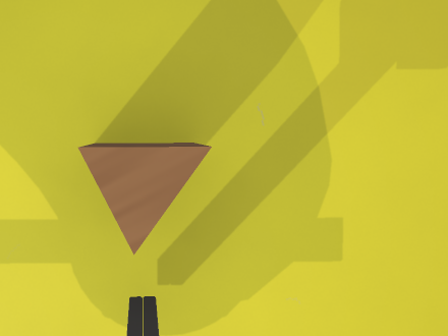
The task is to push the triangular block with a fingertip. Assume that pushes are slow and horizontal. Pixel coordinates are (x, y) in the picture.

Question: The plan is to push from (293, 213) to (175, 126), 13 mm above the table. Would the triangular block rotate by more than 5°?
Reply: Yes.
